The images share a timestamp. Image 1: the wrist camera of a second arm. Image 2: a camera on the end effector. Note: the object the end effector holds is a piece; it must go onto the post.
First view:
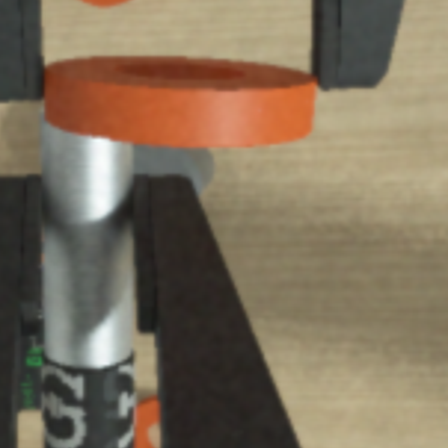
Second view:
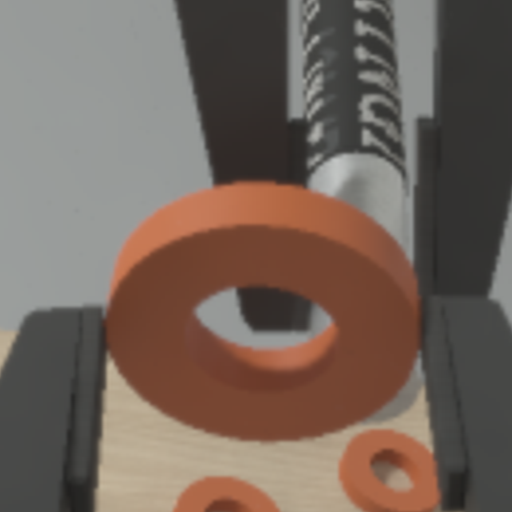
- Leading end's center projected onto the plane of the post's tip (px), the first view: [176, 131]
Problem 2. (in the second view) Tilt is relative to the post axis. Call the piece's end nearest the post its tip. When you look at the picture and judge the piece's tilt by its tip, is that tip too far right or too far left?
The tip is too far right.
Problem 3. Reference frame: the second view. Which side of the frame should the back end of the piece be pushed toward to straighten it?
Right
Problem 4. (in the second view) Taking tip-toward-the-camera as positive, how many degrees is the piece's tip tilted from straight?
2 degrees
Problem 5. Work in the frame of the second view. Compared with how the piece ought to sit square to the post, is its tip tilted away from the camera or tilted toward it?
Toward it
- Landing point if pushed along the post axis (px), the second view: [265, 290]
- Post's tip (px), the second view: [365, 387]
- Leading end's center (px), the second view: [264, 297]
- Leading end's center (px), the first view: [176, 123]
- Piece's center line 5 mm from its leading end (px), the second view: [262, 328]
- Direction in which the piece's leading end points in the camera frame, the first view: [-0.03, 0.97, 0.25]
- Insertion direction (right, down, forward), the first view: [0.01, 0.96, 0.29]
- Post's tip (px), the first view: [86, 109]
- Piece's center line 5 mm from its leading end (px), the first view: [179, 85]
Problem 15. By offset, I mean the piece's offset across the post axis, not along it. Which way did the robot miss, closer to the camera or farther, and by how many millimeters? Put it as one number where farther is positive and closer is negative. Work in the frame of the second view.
-16.2 mm
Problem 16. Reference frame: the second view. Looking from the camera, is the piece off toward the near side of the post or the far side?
Near side
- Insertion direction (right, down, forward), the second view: [0.01, -0.68, 0.73]
